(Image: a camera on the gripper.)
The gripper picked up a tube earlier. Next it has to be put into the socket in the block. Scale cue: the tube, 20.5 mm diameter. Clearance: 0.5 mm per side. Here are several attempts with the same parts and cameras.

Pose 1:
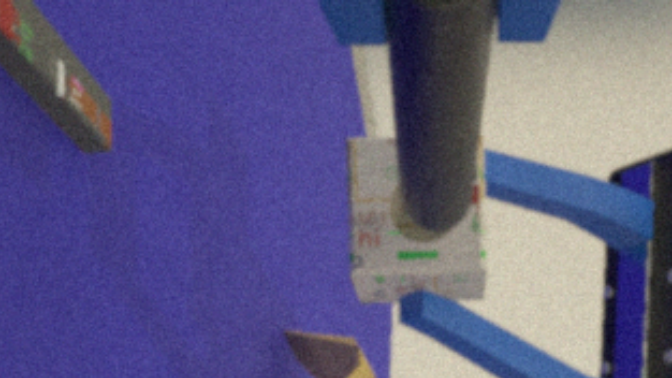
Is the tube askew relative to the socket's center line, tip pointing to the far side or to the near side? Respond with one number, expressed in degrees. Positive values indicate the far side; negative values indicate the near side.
0
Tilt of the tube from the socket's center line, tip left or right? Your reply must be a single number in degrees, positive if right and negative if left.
-2
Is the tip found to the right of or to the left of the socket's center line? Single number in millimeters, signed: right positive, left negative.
4

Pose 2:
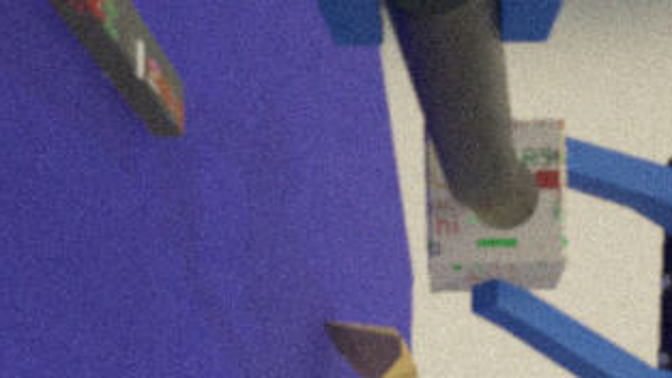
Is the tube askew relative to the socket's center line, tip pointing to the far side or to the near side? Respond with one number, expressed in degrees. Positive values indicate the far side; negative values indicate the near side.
4
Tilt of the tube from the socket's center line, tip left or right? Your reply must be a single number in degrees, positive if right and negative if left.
5
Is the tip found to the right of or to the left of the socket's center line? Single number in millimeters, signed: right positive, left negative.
-7

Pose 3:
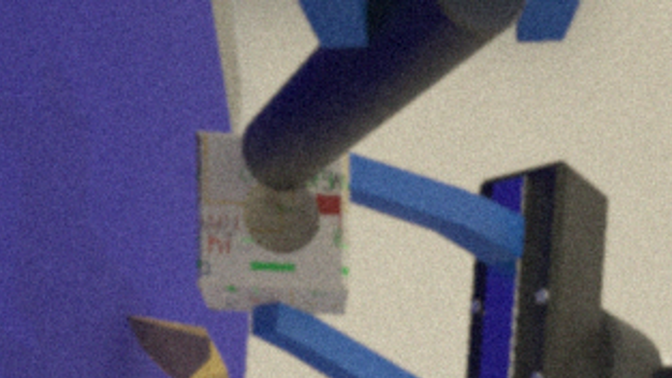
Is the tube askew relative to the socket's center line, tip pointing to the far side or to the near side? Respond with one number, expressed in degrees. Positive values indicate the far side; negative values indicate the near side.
5
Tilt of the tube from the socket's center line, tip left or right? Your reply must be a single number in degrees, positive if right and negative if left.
-19

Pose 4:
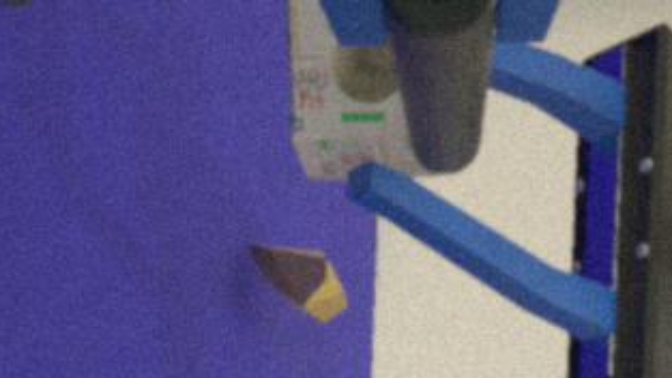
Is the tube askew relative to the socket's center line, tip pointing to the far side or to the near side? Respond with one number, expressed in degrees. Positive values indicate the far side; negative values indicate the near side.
8
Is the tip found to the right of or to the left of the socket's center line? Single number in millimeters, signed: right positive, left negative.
19

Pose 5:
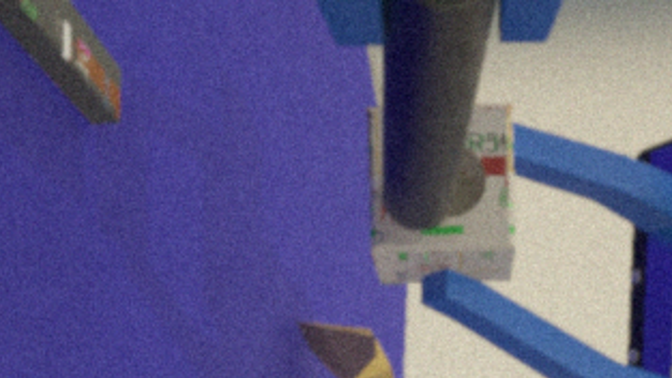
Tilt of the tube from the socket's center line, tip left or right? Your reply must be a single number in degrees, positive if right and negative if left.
-5
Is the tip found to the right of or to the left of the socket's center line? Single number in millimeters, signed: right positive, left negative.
-9
